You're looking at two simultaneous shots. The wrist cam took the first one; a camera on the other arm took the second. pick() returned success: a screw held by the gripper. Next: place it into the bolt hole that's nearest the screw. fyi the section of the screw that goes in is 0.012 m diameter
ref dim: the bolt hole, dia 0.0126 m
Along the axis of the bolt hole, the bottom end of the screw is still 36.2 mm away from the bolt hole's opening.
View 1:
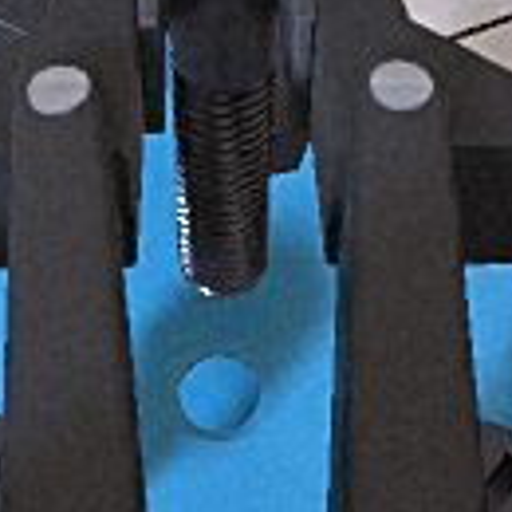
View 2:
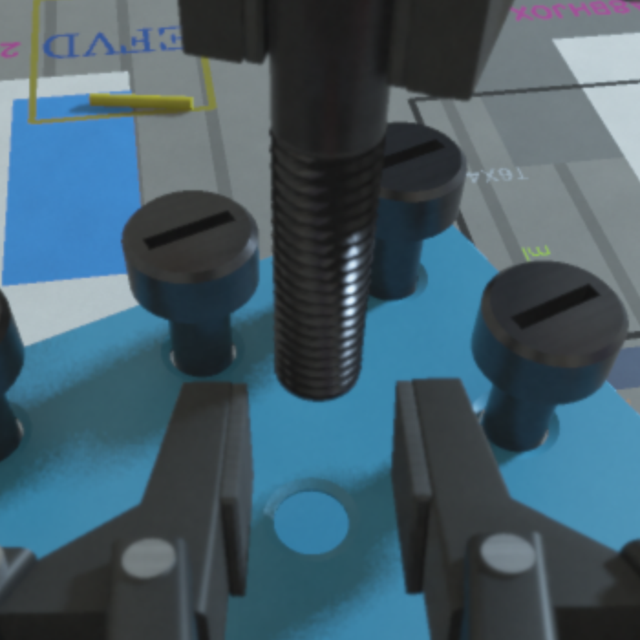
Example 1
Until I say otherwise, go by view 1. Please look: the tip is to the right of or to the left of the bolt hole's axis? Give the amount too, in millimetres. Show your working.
Tip at (223, 260), bolt hole at (219, 389)
Gap along the axis ≈ 36.2 mm
Pushed straight in, it lands at (223, 400)
Its miss has a component of 4.1 px to the right
Scale that way ≈ 6.43 px/mm
Offset = 4.1 / 6.43 = 0.6 mm
So: right, 0.6 mm
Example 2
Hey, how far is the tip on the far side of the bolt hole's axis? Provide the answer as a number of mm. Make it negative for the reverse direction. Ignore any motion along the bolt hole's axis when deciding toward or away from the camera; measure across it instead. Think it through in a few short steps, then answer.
View 1: tip at (223, 260), bolt hole at (219, 389)
View 2: tip at (317, 370), bolt hole at (311, 518)
Let g be the gap along the axis, d the offset away from view 1's camera, and s the offset to the right in view 1
s ≈ 0.6 mm
In view 1 it looks 15.6 mm out along the axis: 0.48 g + 0.88 d = 15.6
In view 2 it looks 19.9 mm out along the axis: 0.5 g - 0.84 d + 0.19 s = 19.9
Solving: g = 36.2 mm, d = -2.0 mm
So: -2.0
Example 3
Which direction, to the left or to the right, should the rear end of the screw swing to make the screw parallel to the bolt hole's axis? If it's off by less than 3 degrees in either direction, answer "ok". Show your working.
Tip at (223, 260)
30 mm back along its center line: (223, 105)
If it were straight, that would be at (222, 105)
The difference has a component of 0.9 px to the right
At about 8.63 px/mm, that's 0.9 / 8.63 = 0.1 mm
Its rear end leans asin(0.1 / 30) = 0° that way
So: ok
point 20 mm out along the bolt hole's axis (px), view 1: (218, 316)
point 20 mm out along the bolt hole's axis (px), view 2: (315, 450)
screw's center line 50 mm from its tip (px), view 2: (333, 9)
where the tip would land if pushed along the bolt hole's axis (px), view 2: (310, 508)
